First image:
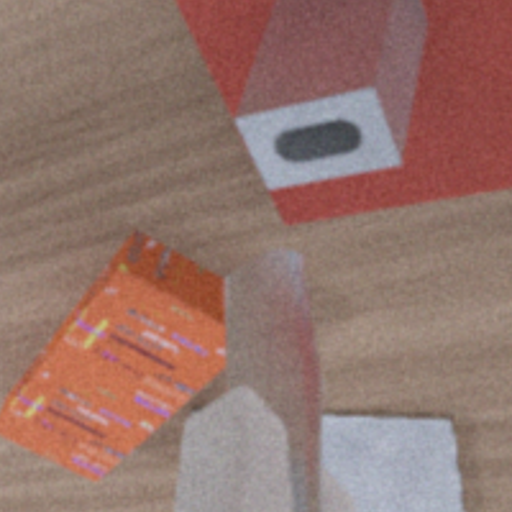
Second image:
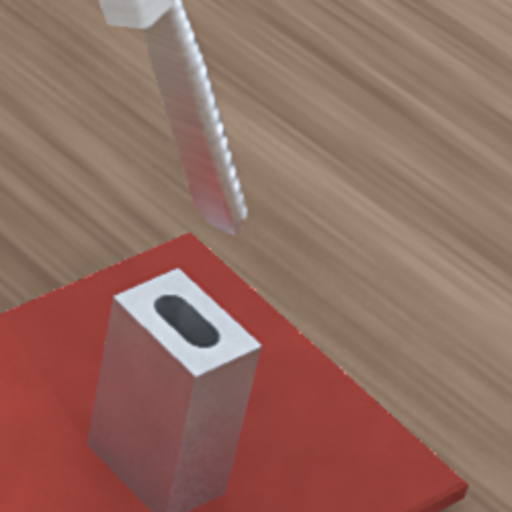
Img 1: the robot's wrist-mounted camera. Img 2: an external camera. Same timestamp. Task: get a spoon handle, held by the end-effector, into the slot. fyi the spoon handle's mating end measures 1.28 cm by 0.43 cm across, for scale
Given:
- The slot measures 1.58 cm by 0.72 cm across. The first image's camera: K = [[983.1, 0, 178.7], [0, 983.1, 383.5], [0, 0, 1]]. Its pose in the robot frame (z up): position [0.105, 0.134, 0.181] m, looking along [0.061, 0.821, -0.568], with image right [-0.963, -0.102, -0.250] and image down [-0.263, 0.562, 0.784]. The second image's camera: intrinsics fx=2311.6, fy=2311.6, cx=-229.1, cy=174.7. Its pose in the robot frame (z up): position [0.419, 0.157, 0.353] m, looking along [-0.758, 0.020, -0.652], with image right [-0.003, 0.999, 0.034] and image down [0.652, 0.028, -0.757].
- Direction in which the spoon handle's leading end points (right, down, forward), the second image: [0.33, 0.81, 0.48]
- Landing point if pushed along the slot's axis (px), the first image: (295, 147)
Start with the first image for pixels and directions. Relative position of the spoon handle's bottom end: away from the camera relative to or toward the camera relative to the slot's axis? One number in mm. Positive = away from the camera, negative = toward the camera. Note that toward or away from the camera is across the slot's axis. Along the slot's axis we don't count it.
+2
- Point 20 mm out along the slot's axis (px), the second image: (203, 243)
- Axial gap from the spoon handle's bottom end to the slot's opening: 28 mm
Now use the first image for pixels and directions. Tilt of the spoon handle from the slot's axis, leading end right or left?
Left
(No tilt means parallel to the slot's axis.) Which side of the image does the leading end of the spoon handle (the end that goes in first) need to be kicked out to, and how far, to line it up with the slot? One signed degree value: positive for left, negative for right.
-10°
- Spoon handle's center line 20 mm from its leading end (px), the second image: (199, 135)
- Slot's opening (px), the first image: (317, 141)
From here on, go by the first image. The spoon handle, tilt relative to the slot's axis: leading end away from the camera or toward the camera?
Away
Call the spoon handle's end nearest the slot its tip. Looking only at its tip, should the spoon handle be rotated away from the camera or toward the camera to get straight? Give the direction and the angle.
Toward the camera, 22°
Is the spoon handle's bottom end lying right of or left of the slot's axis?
Left
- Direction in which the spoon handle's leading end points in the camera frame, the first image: [0.03, -0.56, 0.83]
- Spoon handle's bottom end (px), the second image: (225, 225)
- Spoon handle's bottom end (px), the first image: (263, 262)
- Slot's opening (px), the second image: (186, 321)
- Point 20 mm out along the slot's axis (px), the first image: (296, 222)
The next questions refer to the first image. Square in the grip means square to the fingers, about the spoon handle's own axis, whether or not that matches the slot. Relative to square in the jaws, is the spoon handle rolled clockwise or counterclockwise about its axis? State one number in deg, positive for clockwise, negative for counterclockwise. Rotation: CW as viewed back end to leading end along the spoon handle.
+15
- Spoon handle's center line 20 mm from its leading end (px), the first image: (268, 327)
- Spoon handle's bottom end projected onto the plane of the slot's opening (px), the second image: (202, 333)
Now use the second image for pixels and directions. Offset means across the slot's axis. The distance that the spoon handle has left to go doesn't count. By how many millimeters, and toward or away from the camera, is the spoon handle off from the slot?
3 mm toward the camera.
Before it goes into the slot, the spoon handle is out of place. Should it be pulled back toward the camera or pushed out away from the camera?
Pushed out
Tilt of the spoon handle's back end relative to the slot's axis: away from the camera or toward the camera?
Away
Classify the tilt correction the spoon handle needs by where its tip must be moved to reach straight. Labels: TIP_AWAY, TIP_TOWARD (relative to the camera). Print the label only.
TIP_AWAY
